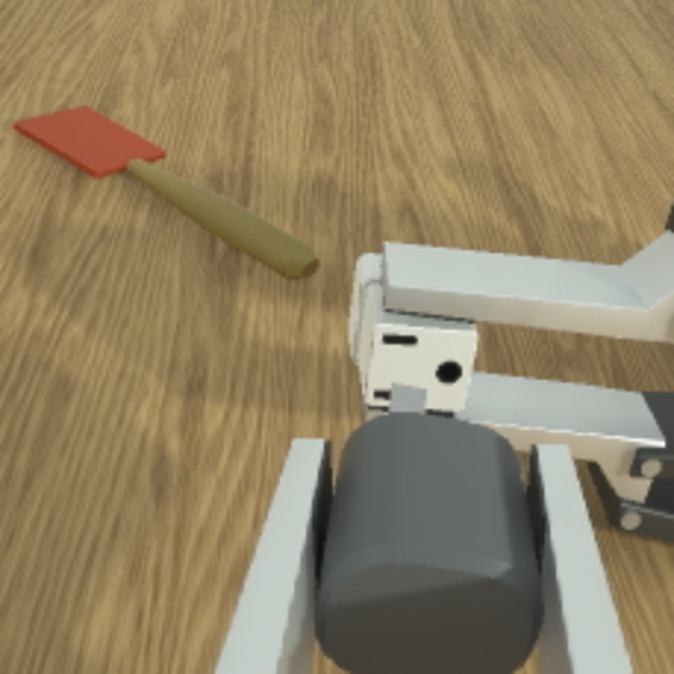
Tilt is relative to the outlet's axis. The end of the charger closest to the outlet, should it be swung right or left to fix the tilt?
It should be swung left.
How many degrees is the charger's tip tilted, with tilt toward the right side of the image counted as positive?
7°
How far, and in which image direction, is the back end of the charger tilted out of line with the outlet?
7° to the left
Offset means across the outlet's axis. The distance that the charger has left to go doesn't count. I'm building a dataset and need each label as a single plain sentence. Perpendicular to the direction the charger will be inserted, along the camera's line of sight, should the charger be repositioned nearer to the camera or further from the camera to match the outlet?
It should be repositioned nearer to the camera.
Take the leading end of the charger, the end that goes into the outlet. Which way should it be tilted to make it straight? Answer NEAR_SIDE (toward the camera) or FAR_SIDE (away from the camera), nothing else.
NEAR_SIDE
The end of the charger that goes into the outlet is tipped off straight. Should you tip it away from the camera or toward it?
toward
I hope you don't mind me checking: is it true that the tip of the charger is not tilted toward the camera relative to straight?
Yes
